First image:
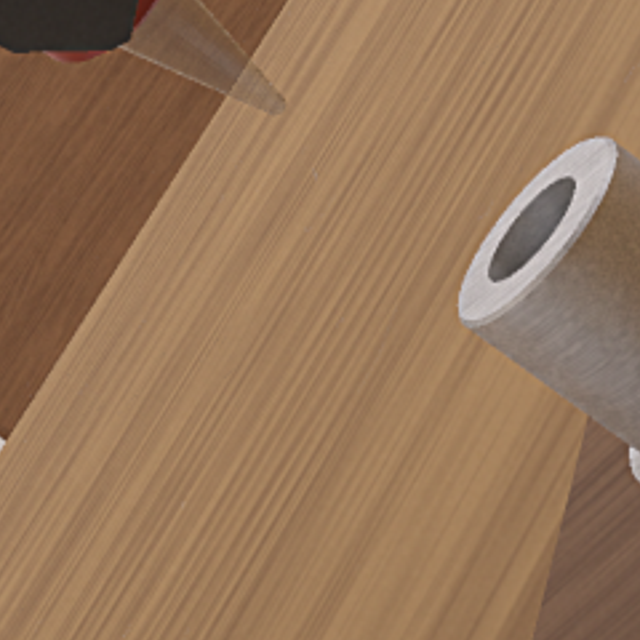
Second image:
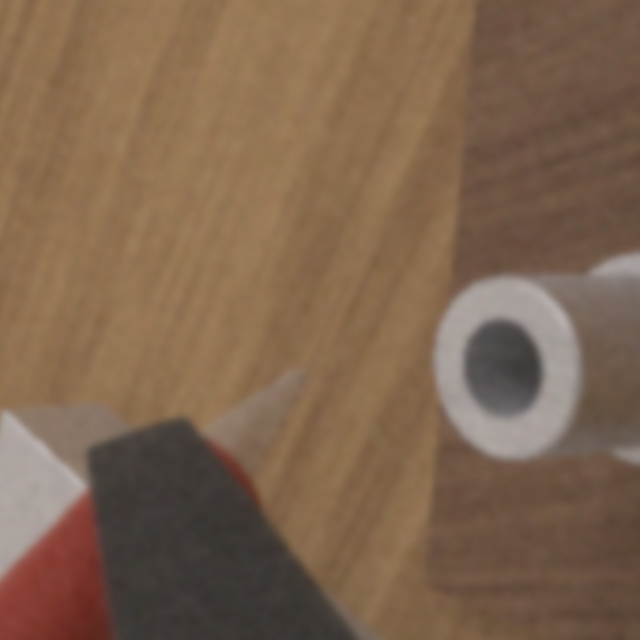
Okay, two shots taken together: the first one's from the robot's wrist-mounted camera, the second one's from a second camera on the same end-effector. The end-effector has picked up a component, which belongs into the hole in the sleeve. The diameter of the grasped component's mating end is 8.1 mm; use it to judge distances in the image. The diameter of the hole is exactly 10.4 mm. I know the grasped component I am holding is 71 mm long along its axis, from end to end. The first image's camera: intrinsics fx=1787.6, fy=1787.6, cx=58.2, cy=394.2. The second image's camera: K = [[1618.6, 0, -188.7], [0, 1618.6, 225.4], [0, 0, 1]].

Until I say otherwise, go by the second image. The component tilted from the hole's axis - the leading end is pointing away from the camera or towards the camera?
Away
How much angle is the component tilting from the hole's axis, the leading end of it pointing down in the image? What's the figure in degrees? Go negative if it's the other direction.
-28.4
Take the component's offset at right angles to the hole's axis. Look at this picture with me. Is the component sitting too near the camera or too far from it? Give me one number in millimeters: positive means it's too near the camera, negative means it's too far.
-5 mm
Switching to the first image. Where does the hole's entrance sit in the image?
(531, 229)
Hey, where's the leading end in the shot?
(278, 106)
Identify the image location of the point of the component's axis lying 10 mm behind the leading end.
(199, 48)
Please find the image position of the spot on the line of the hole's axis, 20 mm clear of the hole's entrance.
(334, 84)
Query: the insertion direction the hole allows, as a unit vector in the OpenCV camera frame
[0.82, 0.56, 0.15]
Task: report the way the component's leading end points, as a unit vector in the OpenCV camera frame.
[0.69, 0.35, 0.63]
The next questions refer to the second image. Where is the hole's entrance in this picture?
(501, 368)
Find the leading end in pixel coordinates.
(300, 375)
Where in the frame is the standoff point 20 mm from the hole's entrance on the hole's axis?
(351, 377)
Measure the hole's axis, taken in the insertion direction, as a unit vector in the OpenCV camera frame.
[0.91, -0.01, 0.42]
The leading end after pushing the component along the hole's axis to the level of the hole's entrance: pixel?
(466, 365)
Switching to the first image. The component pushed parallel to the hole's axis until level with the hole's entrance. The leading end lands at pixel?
(492, 263)
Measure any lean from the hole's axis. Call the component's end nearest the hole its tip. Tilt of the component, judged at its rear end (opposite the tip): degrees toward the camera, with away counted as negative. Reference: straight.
31.7°
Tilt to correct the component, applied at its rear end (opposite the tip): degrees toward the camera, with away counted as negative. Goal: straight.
-31.7°
